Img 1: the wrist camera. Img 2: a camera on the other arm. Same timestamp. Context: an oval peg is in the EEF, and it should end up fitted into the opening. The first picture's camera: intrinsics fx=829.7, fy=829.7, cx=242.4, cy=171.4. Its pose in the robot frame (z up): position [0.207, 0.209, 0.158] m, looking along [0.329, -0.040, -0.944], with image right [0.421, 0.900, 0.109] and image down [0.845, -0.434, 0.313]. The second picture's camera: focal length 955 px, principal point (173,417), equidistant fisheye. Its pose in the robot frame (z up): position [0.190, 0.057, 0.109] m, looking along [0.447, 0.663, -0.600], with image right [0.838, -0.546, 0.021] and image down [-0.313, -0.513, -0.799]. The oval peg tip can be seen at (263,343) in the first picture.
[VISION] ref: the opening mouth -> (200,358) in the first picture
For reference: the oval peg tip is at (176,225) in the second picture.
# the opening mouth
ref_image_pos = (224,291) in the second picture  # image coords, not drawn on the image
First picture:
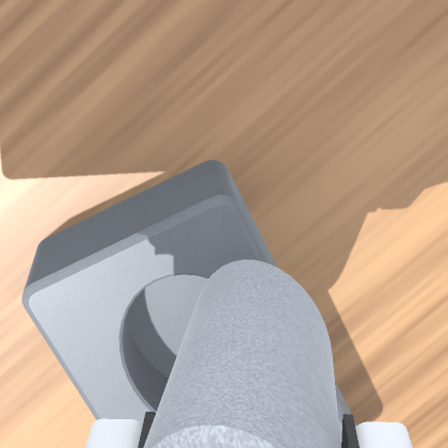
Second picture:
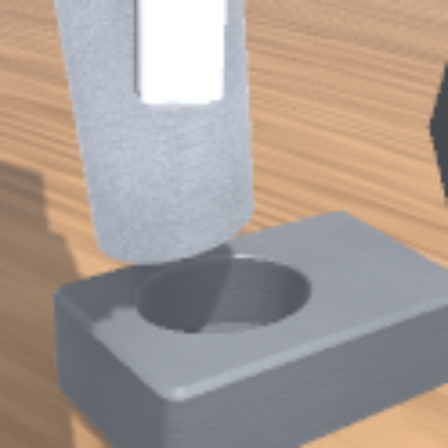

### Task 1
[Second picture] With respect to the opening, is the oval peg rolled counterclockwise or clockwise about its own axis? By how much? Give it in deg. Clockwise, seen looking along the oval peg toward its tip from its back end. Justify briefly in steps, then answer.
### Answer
Across its tip, its midline runs from (108,252) to (241,200)
Matched to the opening, that would run from (111,256) to (238,197)
So it's rolled about 5° clockwise
=> Clockwise, 5 degrees

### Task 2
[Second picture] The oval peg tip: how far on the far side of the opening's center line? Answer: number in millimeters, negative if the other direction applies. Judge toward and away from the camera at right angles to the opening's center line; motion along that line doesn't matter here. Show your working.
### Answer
The second picture: tip at (176,225), opening at (224,291)
The first picture: tip at (263,343), opening at (200,358)
Let g be the gap along the axis, d the offset away from the second picture's camera, and s the offset to the right in the second picture
s ≈ -9.6 mm
In the second picture it looks 12.1 mm out along the axis: 0.87 g + 0.49 d + 0.01 s = 12.1
In the first picture it looks 11.3 mm across the axis (right is positive): 0.96 d - 0.26 s = 11.3
Solving: g = 8.9 mm, d = 9.2 mm
=> 9.2

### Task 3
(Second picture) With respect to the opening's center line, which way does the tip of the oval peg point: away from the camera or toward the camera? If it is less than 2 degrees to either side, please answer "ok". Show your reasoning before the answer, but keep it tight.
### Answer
If it were straight, the oval peg would be seen about 65° from end-on
It's seen about 54° from end-on
Its back end leans 65 - 54 = 11° toward the camera, so its tip points away from the camera
=> Away

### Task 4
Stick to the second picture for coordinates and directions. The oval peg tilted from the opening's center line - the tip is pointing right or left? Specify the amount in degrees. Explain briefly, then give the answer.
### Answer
Tip at (176,225)
20 mm back along its center line: (166,137)
If it were straight, that would be at (179,127)
The difference has a component of 11.3 px left
At about 5.59 px/mm, that's 11.3 / 5.59 = 2.0 mm
Its back end leans asin(2.0 / 20) = 6° that way, so its tip points right
=> Right, 6 degrees

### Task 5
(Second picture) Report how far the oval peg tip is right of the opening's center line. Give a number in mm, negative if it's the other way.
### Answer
-9.6

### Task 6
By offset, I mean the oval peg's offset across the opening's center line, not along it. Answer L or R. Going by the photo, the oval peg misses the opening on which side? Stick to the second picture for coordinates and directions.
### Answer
L

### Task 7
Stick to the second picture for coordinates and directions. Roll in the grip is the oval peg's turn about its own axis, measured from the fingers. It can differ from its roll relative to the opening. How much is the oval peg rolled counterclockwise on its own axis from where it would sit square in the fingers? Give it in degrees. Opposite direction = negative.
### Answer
21

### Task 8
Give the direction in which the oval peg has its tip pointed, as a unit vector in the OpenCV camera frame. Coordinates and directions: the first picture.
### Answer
[0.07, -0.18, 0.98]

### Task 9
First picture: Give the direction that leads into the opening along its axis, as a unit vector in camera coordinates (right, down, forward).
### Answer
[-0.11, -0.31, 0.94]

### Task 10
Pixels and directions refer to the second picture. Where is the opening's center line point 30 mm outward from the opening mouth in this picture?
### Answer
(233,141)

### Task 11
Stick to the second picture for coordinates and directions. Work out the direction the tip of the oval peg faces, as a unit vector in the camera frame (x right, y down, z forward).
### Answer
[0.09, 0.67, 0.74]

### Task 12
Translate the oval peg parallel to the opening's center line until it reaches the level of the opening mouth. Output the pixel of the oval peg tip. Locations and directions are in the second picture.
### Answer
(175,266)

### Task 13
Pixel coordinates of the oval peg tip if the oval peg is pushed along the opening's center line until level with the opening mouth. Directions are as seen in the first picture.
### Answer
(257,318)

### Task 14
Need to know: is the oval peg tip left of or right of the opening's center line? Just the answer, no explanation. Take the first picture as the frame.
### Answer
Right

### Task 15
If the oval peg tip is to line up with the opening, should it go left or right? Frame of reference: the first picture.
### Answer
Left
